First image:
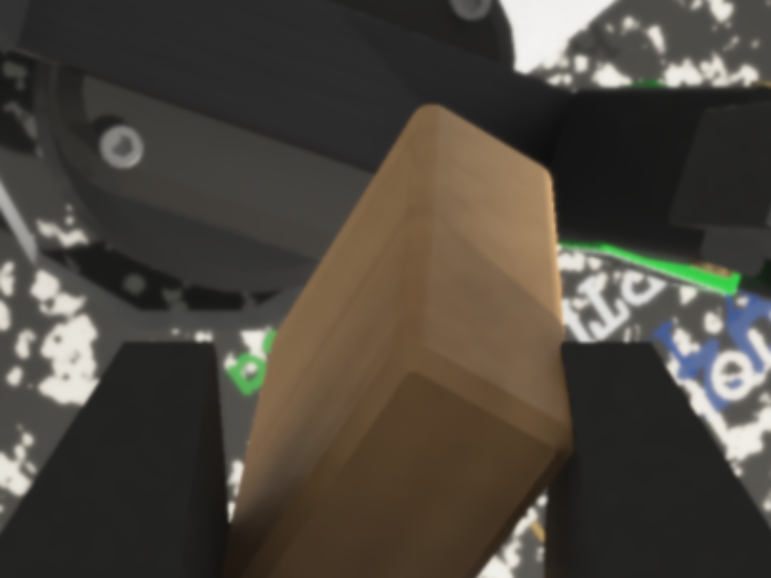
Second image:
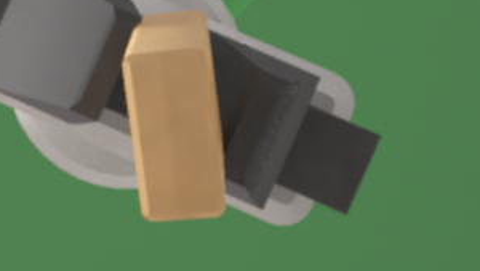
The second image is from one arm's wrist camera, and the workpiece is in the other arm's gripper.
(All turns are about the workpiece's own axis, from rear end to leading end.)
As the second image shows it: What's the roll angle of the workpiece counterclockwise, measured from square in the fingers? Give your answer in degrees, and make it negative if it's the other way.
31
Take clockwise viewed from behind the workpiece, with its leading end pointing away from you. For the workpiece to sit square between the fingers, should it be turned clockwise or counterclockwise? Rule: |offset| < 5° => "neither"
counterclockwise
